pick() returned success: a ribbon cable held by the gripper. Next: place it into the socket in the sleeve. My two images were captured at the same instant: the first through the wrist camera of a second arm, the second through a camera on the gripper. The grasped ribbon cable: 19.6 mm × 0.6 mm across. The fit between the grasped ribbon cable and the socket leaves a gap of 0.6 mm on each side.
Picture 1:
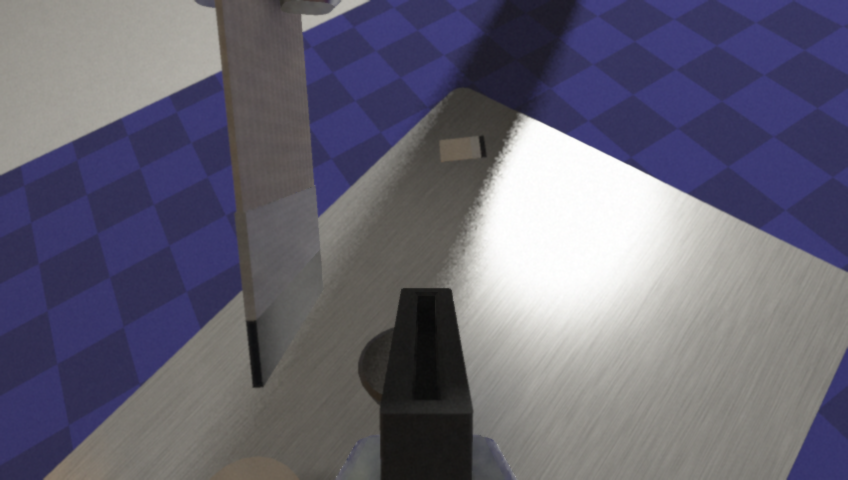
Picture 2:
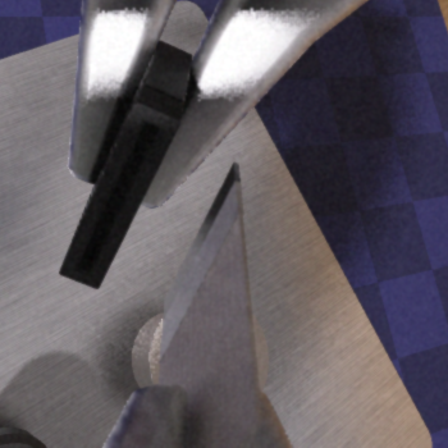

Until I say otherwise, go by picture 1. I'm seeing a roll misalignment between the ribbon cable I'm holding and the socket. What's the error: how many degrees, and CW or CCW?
2° CCW
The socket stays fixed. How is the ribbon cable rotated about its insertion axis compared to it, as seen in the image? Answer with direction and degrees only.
counterclockwise 2 degrees
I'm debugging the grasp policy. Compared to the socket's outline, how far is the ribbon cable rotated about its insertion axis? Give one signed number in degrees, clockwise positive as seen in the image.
-2°
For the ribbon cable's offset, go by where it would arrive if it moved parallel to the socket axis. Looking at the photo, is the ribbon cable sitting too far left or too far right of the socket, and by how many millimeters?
Too far left, 10 mm
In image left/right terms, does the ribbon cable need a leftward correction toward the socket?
No
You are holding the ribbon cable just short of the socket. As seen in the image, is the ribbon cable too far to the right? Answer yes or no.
No
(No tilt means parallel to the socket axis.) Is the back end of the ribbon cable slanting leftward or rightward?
It slants leftward.
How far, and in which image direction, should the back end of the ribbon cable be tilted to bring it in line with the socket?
2° to the right
